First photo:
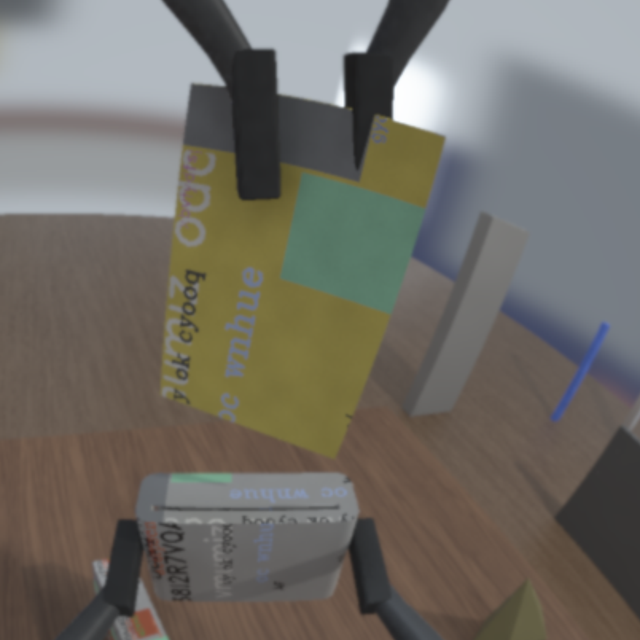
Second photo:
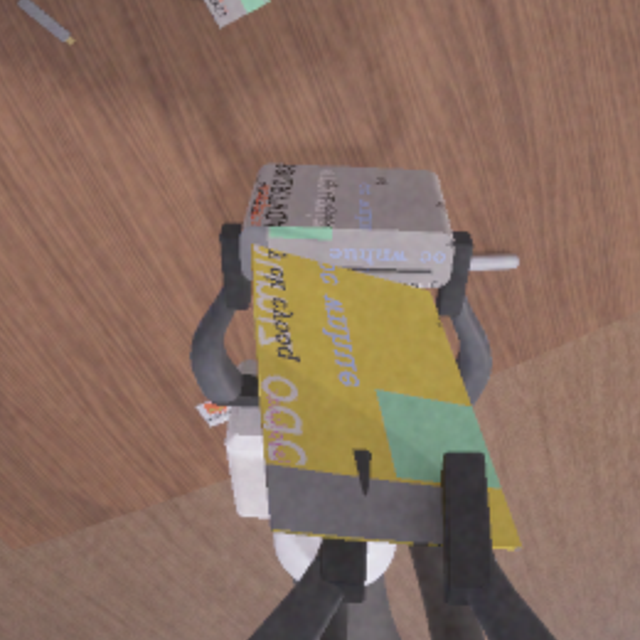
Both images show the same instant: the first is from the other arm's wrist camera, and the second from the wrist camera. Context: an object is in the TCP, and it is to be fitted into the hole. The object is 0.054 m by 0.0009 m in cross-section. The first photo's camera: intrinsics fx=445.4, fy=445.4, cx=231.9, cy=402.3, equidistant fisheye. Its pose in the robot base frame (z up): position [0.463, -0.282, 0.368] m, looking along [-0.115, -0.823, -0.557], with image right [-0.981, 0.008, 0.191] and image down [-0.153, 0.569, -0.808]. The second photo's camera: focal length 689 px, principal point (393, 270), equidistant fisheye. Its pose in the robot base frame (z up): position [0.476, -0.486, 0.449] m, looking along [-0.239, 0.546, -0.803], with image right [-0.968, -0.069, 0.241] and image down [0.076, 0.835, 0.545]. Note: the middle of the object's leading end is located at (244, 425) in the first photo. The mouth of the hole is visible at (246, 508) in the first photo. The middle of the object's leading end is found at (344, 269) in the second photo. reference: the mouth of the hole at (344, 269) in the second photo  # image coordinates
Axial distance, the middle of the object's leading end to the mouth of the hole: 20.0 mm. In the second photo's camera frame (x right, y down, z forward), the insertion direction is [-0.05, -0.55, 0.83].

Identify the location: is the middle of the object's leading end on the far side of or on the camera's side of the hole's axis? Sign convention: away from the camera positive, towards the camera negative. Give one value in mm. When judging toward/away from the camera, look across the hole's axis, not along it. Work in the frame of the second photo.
-13

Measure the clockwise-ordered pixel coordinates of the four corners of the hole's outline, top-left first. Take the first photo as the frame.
(156, 505), (334, 504), (335, 508), (156, 509)

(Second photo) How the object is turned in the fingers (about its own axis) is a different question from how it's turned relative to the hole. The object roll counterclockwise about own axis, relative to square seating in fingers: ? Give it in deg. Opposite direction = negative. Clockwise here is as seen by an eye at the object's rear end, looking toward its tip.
-24

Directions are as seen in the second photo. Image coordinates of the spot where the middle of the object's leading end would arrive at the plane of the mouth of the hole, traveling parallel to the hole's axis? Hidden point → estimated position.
(344, 232)

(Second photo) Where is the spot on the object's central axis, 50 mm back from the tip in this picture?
(375, 404)

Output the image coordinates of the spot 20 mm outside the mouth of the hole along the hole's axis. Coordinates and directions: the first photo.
(247, 457)

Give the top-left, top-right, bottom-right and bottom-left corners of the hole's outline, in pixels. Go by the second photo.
(260, 264), (428, 270), (428, 274), (260, 268)

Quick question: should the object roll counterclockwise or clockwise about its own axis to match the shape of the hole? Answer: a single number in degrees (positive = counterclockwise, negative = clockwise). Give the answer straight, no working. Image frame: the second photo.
+21

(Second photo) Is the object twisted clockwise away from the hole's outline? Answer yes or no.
Yes

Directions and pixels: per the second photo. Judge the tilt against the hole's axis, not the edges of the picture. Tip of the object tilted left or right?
Left

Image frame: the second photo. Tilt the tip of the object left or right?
Right

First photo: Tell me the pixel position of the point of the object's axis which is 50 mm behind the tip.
(281, 258)

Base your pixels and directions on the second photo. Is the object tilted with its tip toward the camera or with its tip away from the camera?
It's tilted 4° with its tip toward the camera.

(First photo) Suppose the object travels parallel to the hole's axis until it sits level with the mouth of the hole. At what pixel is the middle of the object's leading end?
(243, 476)

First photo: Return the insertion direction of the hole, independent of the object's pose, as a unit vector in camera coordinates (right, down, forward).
[0.00, 0.82, 0.57]

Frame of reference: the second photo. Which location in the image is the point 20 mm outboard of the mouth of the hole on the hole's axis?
(343, 308)

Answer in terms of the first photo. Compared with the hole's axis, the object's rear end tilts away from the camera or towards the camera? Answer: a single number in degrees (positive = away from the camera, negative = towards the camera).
-3

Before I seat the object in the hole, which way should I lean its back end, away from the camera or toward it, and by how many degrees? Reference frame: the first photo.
Away from the camera, by 3 degrees.
